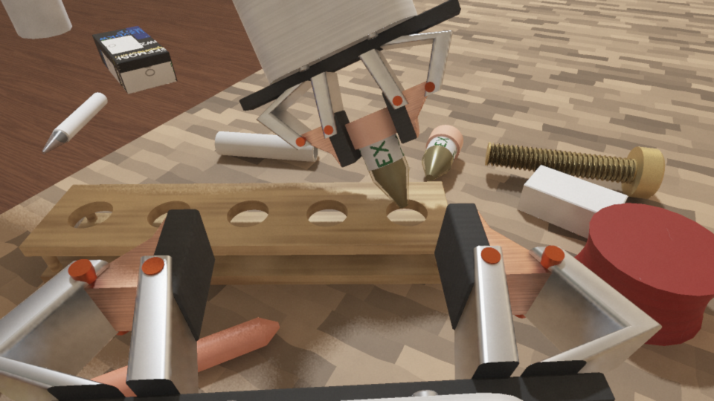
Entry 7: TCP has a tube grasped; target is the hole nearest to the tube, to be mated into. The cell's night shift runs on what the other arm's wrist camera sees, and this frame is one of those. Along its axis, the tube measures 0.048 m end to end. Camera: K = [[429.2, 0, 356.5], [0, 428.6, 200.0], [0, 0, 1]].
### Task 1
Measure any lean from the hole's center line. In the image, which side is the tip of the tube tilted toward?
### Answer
Right
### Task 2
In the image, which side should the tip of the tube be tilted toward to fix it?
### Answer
Left
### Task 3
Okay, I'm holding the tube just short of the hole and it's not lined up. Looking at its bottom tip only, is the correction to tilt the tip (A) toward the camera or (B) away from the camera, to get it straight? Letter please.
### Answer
B
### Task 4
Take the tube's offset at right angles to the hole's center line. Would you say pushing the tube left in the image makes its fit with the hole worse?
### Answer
Yes
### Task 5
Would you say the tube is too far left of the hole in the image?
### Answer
Yes
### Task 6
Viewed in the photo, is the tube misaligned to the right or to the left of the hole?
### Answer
Left
